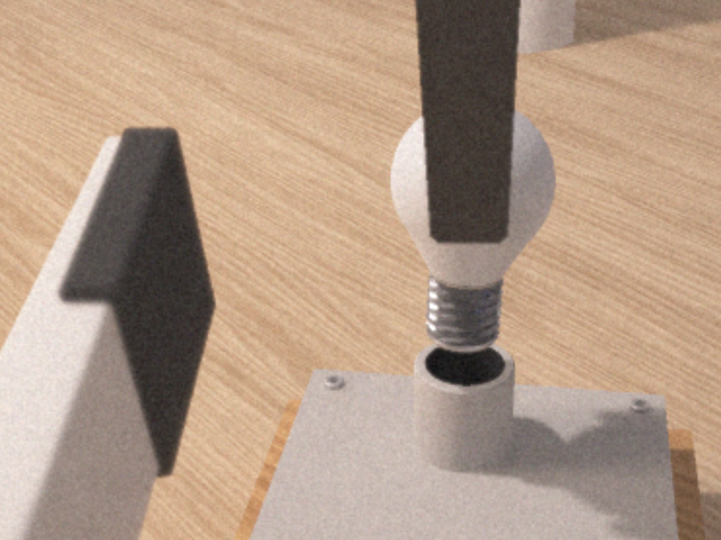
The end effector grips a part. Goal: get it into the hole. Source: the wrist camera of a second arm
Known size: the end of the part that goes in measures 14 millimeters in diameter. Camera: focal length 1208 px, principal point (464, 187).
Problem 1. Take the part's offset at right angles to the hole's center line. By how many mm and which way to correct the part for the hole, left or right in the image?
0.7 mm right

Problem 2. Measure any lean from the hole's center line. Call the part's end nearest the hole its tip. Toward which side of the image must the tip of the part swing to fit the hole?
Right

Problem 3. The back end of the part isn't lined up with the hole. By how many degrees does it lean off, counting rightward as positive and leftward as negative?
+2.1°

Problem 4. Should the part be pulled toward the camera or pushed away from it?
pushed

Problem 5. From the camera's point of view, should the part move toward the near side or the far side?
Toward the far side.

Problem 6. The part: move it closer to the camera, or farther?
Farther
